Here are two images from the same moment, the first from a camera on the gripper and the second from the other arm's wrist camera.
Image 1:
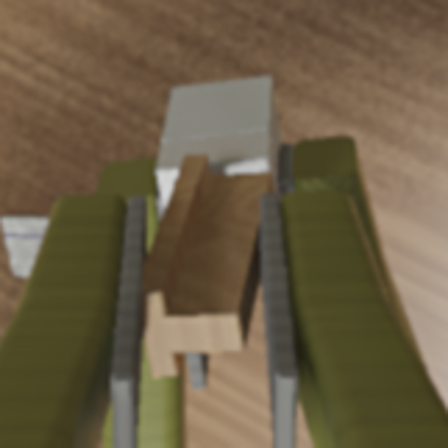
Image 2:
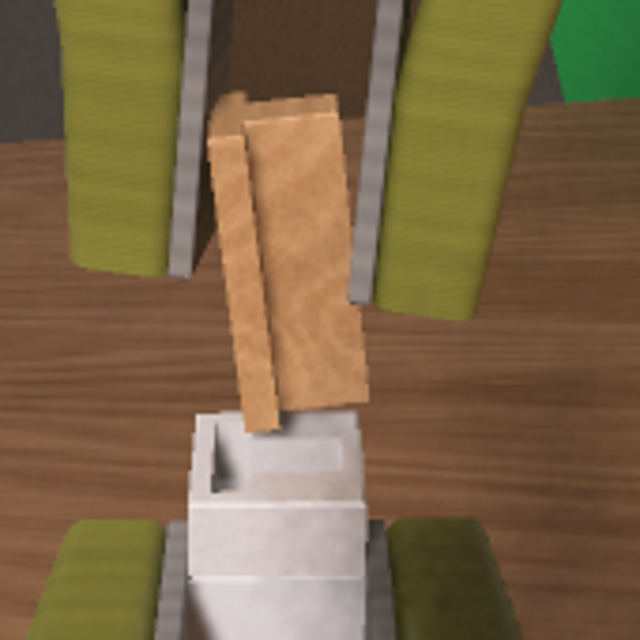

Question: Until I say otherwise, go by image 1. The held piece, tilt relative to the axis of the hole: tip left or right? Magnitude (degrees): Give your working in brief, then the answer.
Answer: Tip at [233, 189]
20 mm back along its center line: [206, 283]
If it were straight, that would be at [224, 282]
The difference has a component of 18.6 px left
At about 8.26 px/mm, that's 18.6 / 8.26 = 2.3 mm
Its back end leans asin(2.3 / 20) = 7° that way, so its tip points right
=> right, 7°
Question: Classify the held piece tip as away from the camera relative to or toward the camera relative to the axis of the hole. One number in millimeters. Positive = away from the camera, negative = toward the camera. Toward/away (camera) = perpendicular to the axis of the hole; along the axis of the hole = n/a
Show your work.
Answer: Image 1: tip at [233, 189], hole at [220, 212]
Image 2: tip at [307, 396], hole at [277, 455]
Let g be the gap along the axis, d the offset away from image 1's camera, and s the offset to the right in image 1
s ≈ 1.4 mm
In image 1 it looks -3.2 mm out along the axis: 0.55 g + 0.83 d - 0.01 s = -3.2
In image 2 it looks 5.3 mm out along the axis: 0.85 g - 0.51 d - 0.13 s = 5.3
Solving: g = 3.0 mm, d = -5.8 mm
=> -5.8
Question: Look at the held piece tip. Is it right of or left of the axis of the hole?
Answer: right
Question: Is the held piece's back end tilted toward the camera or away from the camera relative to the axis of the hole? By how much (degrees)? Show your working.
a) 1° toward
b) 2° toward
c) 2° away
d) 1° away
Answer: Tip at [233, 189]
20 mm back along its center line: [206, 283]
If it were straight, that would be at [224, 282]
The difference has a component of 4.0 px away from the camera
At about 7.17 px/mm, that's 4.0 / 7.17 = 0.6 mm
Its back end leans asin(0.6 / 20) = 2° that way, so its tip points toward the camera
=> c
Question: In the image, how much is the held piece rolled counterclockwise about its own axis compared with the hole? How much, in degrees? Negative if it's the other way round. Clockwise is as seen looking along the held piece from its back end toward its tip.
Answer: 0
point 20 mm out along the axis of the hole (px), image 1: [211, 306]
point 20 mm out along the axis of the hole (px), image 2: [279, 255]
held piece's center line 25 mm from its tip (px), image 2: [278, 150]
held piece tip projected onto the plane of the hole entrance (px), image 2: [307, 424]
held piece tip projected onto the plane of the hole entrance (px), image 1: [234, 177]
